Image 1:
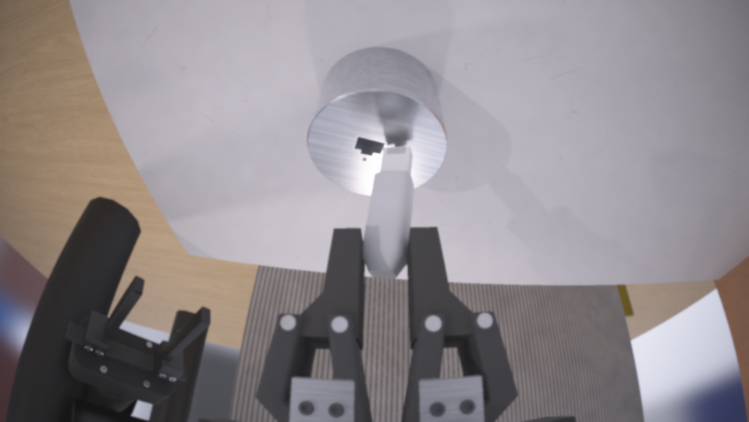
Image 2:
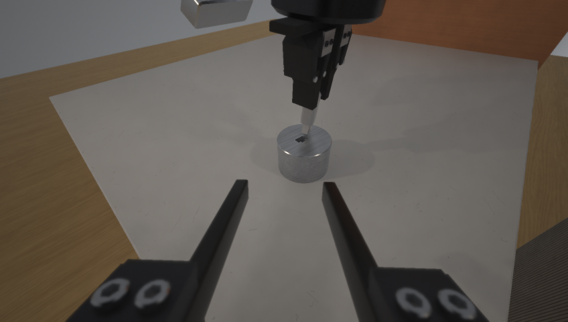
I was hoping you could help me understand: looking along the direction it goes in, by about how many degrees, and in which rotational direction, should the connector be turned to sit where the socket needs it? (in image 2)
29° clockwise
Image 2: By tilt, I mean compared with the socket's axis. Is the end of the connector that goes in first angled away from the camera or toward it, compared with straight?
away
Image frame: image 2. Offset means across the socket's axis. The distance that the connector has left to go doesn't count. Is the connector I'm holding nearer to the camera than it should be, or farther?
It's farther than it should be.
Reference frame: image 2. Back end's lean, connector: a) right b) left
a
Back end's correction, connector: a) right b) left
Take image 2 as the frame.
b
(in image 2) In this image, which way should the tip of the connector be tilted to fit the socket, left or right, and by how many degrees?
Right, 6 degrees
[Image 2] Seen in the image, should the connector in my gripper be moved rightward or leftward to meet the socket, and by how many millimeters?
Leftward, 5.5 mm
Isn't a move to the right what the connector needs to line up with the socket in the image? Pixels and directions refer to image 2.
No
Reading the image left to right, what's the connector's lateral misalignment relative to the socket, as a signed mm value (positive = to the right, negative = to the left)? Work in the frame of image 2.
+5.5 mm
